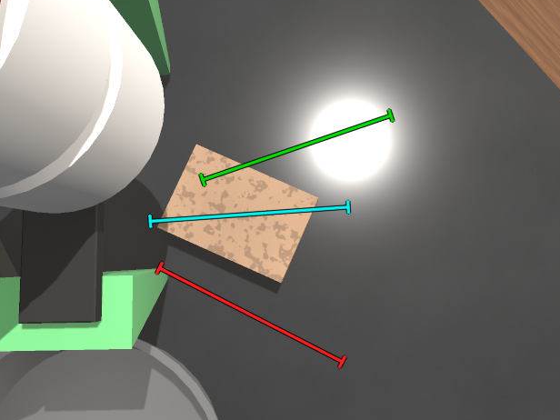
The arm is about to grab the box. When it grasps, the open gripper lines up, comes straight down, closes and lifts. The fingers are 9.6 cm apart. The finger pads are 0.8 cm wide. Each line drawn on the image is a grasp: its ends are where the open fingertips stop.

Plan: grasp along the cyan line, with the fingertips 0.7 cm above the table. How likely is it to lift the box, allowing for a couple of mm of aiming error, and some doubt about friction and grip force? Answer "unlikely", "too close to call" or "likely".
likely
